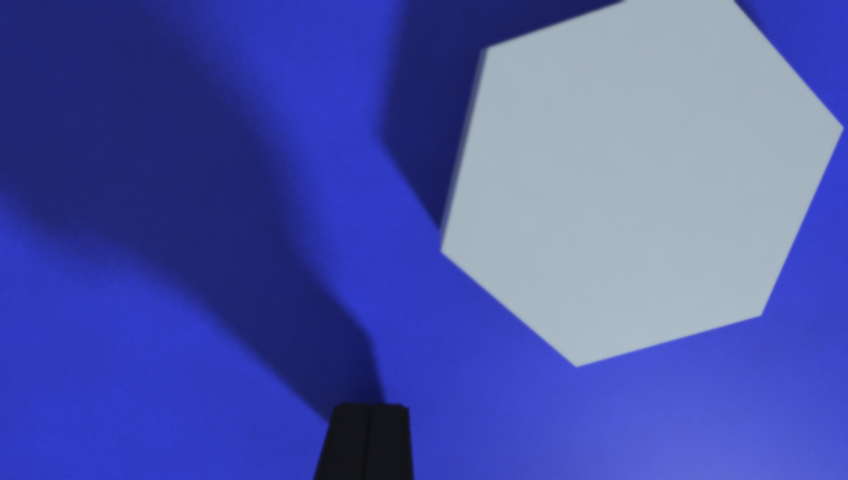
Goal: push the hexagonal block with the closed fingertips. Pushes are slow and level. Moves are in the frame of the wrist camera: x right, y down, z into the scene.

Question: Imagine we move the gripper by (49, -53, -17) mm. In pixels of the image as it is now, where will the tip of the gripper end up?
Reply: (636, 172)

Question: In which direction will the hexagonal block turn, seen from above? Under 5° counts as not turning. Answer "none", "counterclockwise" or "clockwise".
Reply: none
